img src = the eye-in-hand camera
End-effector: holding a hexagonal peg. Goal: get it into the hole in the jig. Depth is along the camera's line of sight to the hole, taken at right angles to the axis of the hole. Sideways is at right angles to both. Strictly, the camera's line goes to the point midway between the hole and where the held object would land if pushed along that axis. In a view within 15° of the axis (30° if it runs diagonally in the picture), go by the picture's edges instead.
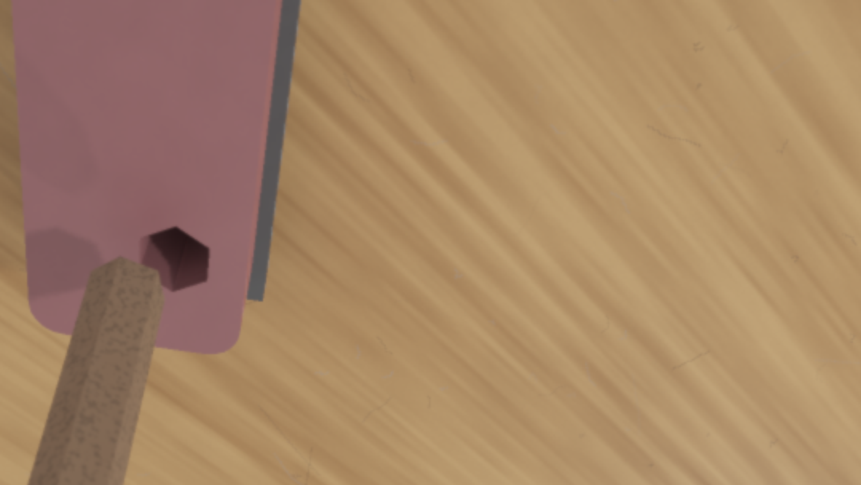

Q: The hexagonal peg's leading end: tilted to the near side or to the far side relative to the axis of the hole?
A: Near side

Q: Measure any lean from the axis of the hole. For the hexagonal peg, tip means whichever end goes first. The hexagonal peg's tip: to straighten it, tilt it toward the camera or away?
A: Away, by 8°.

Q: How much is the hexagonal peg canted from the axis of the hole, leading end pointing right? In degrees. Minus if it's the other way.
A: -2

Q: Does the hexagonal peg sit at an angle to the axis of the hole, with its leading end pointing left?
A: Yes

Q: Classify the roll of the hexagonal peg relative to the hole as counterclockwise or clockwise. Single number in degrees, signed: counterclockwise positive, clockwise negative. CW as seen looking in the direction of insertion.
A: 11

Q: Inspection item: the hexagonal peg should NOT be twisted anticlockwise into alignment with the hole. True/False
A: True

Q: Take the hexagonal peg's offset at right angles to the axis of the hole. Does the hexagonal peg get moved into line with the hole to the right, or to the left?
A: right

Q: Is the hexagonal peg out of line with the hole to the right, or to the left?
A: left
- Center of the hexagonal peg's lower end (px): (128, 284)
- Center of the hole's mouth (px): (174, 259)
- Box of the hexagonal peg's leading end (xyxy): [92, 256, 164, 310]
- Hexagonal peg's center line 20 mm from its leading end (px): (101, 389)
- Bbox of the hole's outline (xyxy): [139, 227, 209, 290]
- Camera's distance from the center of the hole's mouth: 16.1 cm
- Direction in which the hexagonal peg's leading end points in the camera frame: [0.02, -0.76, 0.65]
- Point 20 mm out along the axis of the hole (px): (151, 341)
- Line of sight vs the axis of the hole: 35°
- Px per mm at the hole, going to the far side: 5.6
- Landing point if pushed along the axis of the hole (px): (139, 251)
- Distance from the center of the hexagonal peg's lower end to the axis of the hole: 5.1 mm
